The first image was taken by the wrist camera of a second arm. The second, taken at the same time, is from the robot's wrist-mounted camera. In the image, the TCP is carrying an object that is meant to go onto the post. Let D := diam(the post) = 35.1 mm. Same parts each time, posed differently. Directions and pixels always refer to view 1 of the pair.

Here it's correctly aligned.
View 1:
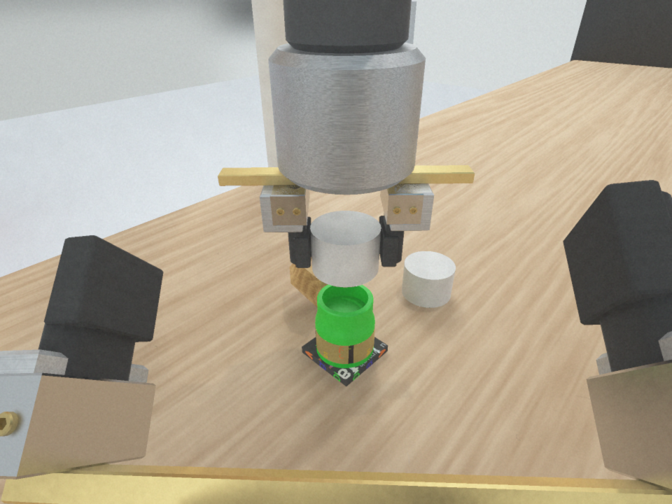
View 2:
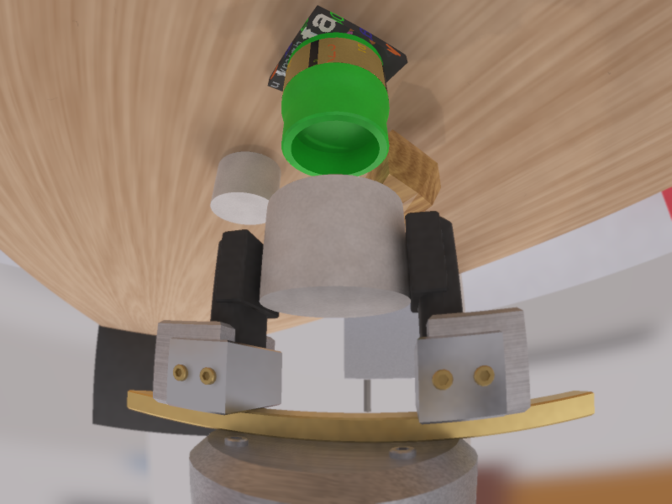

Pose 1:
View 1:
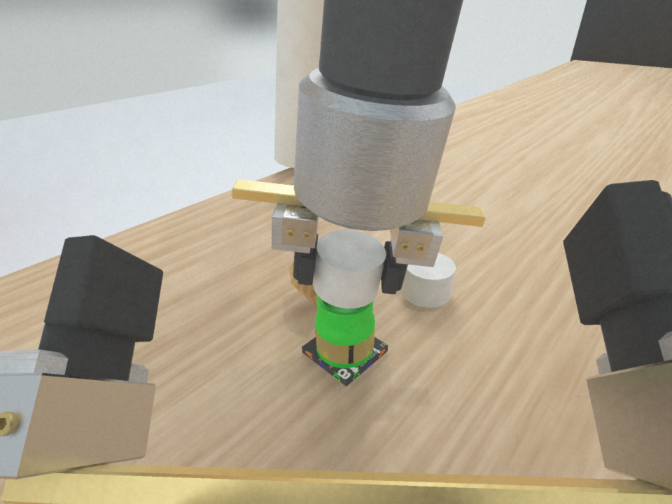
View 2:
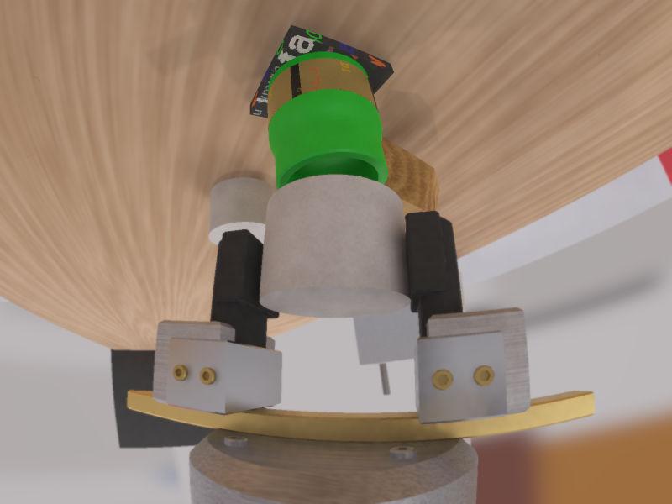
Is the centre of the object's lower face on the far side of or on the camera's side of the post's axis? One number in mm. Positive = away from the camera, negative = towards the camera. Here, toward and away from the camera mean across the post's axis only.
-2.5
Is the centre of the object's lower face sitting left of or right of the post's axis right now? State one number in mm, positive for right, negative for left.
0.2
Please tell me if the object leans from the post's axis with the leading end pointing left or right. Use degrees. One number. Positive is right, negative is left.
-7
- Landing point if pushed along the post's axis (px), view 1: [345, 299]
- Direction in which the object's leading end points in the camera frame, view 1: [-0.11, 0.80, 0.59]
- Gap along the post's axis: 10.8 mm
